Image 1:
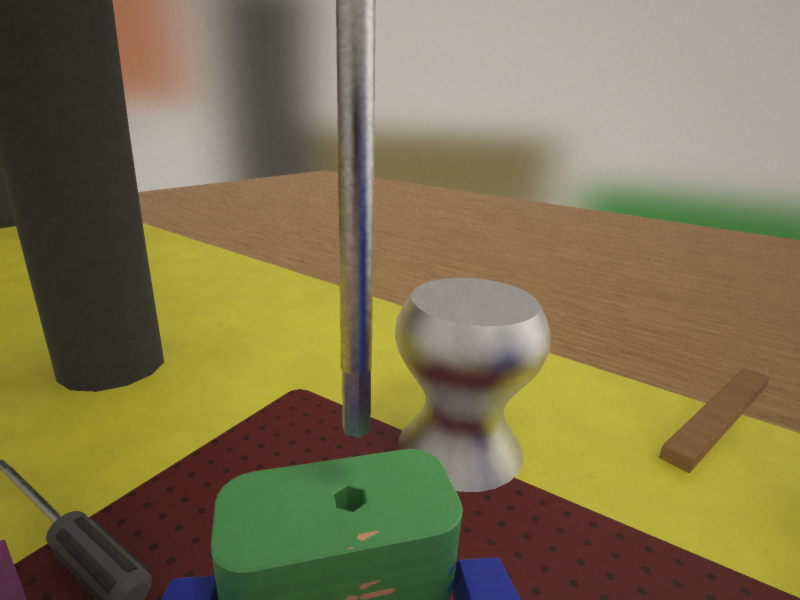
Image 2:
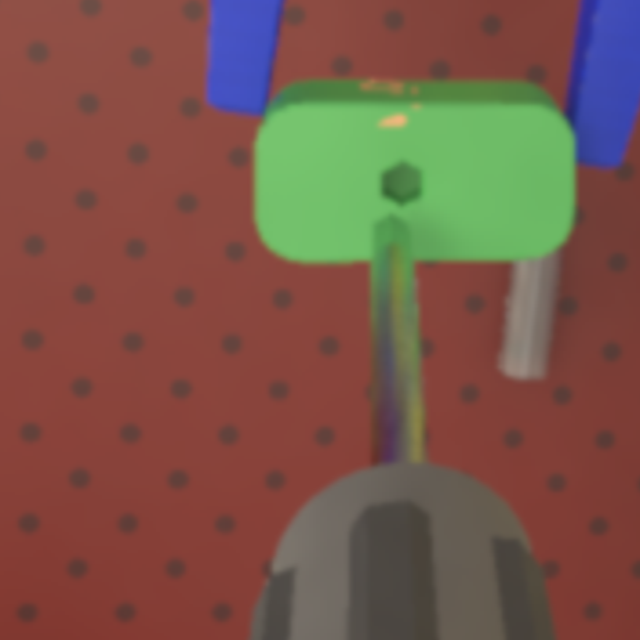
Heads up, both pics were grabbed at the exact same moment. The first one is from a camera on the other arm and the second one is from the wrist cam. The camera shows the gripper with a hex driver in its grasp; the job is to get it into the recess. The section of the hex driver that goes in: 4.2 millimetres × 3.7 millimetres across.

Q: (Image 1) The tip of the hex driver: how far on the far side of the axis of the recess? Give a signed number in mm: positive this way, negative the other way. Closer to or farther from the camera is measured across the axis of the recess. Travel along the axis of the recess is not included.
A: 3.1
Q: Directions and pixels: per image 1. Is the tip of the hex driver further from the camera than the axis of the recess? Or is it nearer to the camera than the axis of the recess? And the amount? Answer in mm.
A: Further, 3.1 mm
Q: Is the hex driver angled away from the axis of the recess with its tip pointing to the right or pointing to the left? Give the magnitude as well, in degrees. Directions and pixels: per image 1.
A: 0°
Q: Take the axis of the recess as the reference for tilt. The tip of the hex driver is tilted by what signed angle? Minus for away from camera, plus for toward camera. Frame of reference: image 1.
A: +4°
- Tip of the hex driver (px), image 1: (356,430)
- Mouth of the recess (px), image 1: (350,497)
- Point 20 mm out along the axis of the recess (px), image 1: (350,378)
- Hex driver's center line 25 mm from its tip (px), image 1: (356,259)
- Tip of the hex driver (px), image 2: (391,232)
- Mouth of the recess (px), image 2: (403,184)
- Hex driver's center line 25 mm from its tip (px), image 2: (394,318)
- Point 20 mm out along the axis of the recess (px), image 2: (407,229)
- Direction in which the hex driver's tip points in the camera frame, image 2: [-0.14, -0.21, 0.97]
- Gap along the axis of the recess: 9.4 mm
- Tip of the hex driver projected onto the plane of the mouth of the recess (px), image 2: (389,211)
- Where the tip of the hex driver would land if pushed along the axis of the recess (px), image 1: (356,481)
